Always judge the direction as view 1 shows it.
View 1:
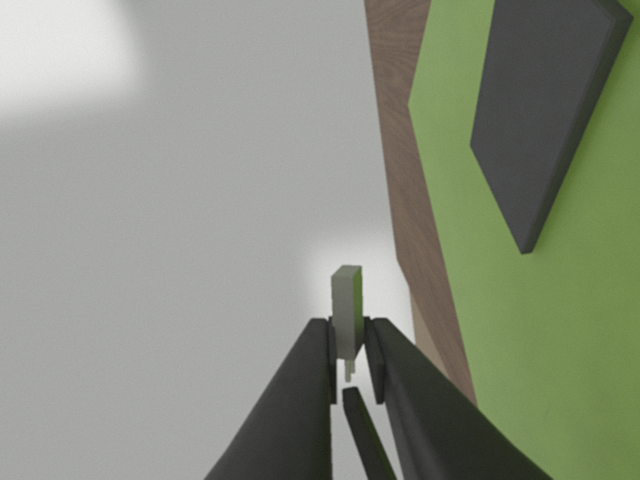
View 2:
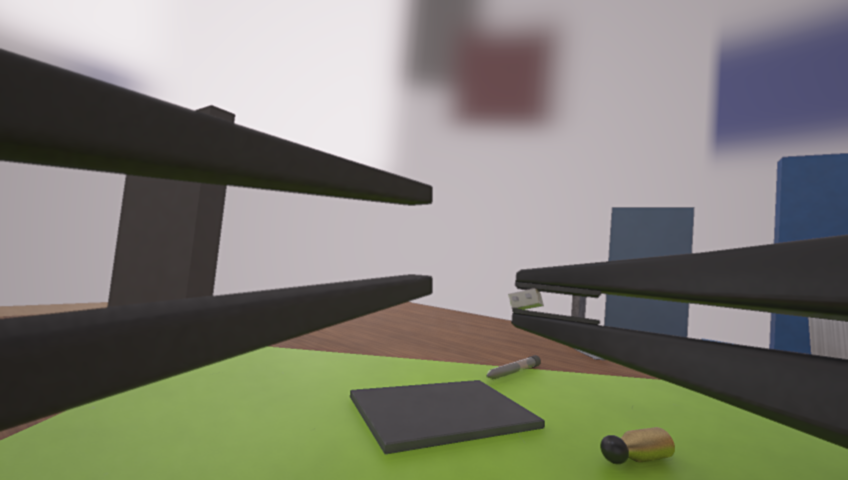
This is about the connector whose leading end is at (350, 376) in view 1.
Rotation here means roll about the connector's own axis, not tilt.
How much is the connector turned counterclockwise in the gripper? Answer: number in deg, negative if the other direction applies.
-18
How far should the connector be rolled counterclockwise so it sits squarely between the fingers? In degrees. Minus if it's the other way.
18
